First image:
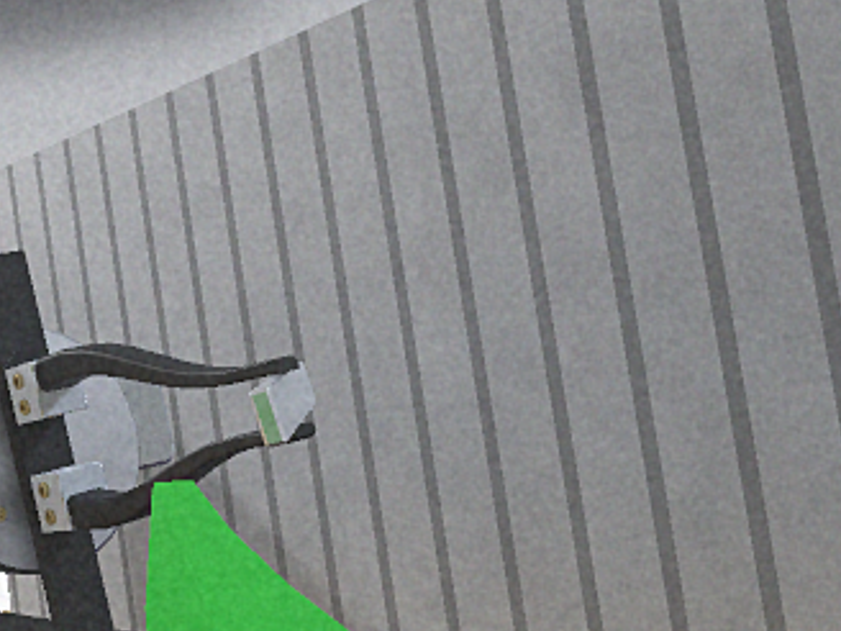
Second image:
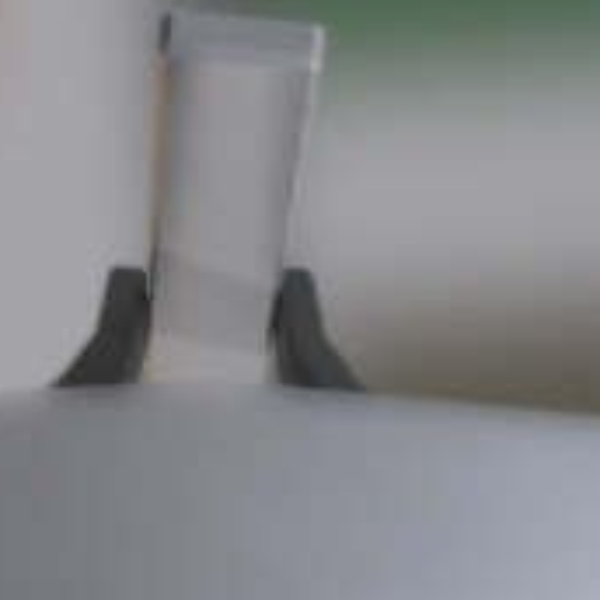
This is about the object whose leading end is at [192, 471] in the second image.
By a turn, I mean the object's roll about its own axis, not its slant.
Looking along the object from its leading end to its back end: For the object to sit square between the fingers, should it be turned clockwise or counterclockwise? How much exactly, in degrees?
clockwise, 4°
